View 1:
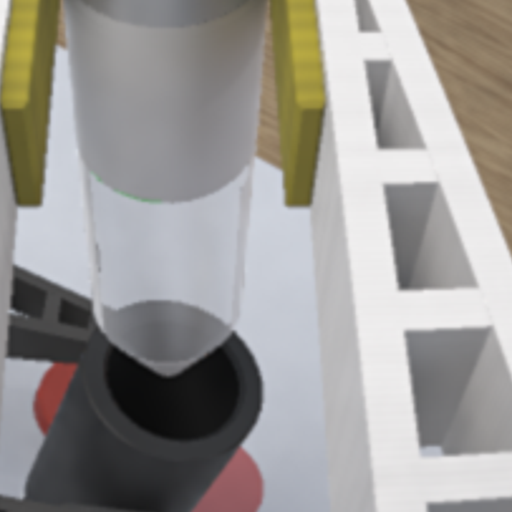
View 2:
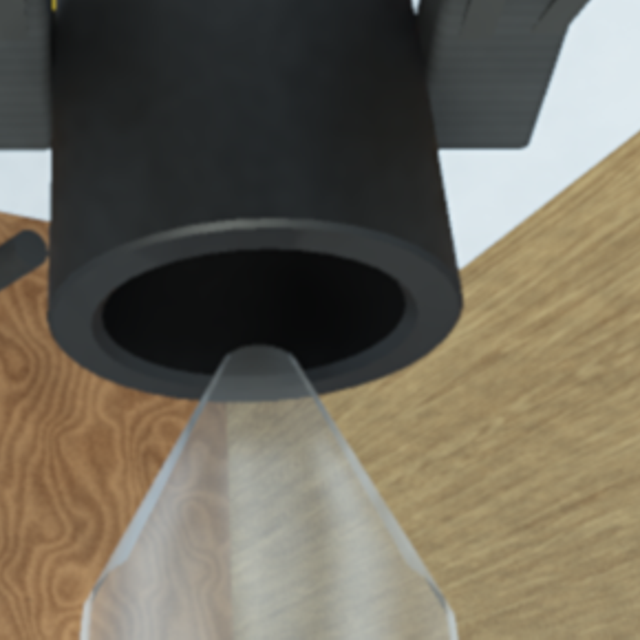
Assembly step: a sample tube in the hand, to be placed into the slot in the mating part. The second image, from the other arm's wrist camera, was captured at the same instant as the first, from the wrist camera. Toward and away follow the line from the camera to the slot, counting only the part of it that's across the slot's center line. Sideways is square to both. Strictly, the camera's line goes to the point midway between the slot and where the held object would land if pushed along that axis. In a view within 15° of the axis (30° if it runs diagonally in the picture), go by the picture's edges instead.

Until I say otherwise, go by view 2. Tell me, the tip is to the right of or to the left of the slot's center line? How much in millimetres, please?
0.2 mm right
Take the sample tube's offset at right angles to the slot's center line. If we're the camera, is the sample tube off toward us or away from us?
toward us
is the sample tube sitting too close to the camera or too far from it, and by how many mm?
too close to the camera, 2.4 mm
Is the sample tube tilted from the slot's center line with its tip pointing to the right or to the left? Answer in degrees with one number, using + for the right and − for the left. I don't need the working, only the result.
+2
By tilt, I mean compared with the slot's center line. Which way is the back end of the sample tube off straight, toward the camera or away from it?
Toward the camera, by 16°.
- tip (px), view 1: x=168, y=360
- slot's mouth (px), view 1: x=175, y=376
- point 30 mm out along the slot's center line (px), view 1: x=233, y=274
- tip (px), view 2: x=259, y=370
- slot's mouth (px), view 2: x=252, y=326
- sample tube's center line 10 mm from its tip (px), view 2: x=262, y=495
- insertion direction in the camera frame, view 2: [0.01, -0.82, 0.57]
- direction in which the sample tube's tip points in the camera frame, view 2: [0.08, -0.64, 0.76]
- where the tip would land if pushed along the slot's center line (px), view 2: x=255, y=311
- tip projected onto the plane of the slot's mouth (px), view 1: x=160, y=373
